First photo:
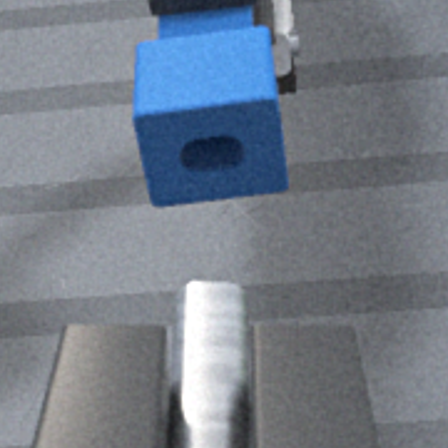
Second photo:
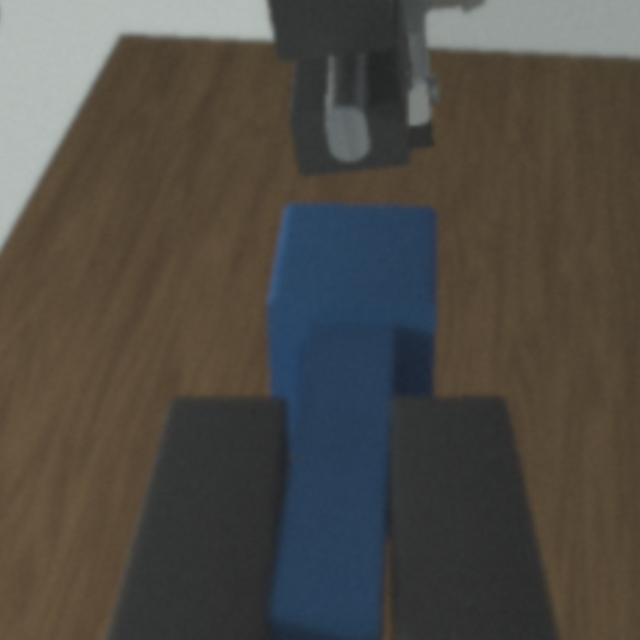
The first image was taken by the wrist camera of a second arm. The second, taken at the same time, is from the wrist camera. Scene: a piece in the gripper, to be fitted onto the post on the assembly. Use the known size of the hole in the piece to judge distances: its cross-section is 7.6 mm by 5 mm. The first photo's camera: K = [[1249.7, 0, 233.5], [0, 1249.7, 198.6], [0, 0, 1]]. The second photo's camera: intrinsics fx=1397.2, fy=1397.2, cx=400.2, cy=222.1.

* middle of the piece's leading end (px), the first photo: (212, 154)
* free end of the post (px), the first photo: (211, 300)
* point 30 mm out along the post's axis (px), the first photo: (215, 130)
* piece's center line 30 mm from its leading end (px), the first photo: (207, 22)
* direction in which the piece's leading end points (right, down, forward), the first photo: [0.04, 0.62, -0.79]
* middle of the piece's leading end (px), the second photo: (360, 277)
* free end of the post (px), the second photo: (347, 134)
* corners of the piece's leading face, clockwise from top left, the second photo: (284, 200), (437, 204), (432, 350), (289, 346)
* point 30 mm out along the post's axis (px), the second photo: (341, 298)
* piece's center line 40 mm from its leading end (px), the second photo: (332, 602)
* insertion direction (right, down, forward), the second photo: [-0.01, -0.56, 0.83]
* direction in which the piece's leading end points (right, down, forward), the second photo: [0.02, -0.53, 0.85]
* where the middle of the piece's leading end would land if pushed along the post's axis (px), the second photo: (363, 130)
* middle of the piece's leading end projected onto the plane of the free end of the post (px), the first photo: (208, 314)
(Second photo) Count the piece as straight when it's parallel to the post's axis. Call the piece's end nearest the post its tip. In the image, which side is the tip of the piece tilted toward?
Right
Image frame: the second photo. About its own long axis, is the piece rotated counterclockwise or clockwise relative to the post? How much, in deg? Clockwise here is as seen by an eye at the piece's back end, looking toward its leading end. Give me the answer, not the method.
clockwise, 7 degrees
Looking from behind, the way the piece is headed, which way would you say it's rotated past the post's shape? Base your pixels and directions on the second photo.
Clockwise.
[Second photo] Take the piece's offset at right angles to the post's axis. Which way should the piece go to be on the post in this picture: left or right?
left
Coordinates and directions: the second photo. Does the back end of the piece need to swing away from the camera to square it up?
Yes
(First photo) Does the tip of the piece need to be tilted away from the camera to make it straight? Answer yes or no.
no
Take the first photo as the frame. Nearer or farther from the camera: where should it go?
nearer
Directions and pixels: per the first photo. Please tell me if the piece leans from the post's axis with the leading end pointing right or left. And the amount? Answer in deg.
right, 2 degrees
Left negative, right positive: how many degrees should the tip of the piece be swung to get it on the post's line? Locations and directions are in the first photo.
-2°
